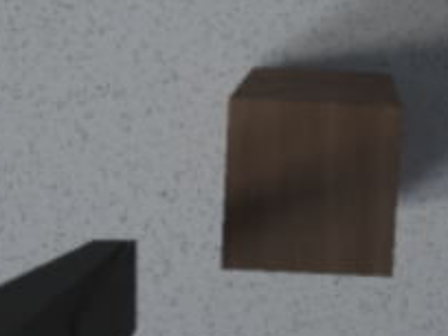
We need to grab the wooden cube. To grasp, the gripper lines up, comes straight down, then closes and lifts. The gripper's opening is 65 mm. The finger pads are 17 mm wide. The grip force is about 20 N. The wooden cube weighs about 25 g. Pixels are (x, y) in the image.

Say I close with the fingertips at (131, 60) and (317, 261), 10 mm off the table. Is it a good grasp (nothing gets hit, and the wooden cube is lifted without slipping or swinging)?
No.
